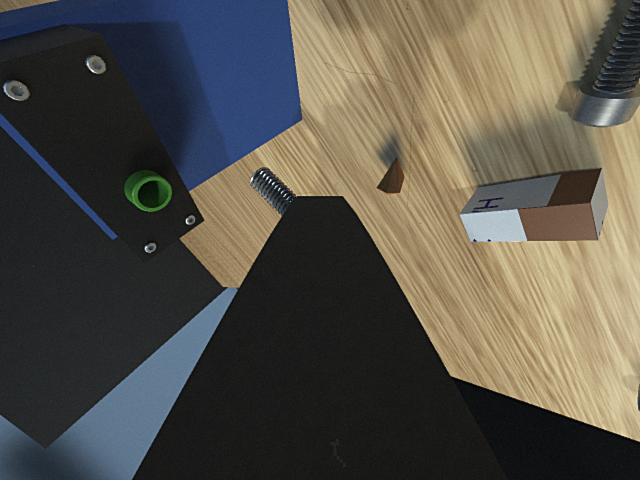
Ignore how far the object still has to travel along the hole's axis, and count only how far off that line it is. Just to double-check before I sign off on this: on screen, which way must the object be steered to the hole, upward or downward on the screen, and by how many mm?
Downward, 25.9 mm

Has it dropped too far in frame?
No

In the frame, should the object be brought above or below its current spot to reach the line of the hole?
Below

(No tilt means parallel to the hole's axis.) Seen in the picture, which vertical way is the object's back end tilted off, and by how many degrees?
Down, 14°

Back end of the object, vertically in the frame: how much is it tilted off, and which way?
14°, down

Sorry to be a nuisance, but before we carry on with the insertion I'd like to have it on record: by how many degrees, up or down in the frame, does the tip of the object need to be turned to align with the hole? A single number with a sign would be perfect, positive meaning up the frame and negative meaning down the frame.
-14°

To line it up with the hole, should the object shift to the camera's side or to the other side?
the camera's side

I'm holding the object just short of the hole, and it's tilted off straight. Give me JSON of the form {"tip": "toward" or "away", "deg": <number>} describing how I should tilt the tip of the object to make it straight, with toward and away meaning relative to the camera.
{"tip": "away", "deg": 18}

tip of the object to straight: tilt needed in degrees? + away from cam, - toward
+18°

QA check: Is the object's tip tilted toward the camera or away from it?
The tip is tilted 18° toward the camera.
